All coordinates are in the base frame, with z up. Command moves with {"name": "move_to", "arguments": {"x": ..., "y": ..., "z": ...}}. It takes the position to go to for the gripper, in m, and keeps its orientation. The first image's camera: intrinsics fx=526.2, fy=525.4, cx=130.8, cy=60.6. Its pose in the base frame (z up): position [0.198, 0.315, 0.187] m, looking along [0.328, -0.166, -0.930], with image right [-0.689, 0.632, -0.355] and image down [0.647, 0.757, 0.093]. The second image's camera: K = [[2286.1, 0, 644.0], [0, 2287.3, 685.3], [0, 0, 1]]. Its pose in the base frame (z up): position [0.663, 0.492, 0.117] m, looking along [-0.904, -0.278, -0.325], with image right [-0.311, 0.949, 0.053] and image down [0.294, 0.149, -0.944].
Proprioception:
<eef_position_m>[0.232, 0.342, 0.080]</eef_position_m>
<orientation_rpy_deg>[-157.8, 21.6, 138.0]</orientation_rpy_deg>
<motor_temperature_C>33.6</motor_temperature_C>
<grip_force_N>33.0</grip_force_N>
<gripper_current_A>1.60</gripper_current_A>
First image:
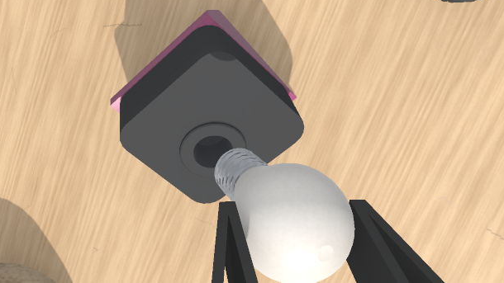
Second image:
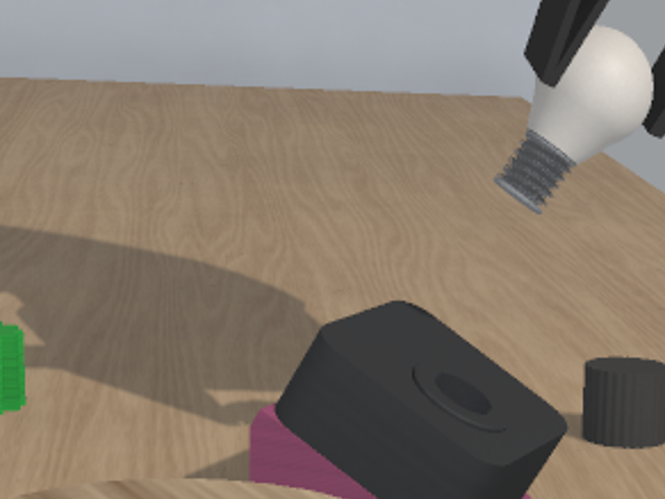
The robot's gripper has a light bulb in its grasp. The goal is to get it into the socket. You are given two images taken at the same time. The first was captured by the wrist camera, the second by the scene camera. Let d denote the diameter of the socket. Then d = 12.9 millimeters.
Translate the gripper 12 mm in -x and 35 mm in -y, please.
{"name": "move_to", "arguments": {"x": 0.220, "y": 0.307, "z": 0.080}}
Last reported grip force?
33.0 N
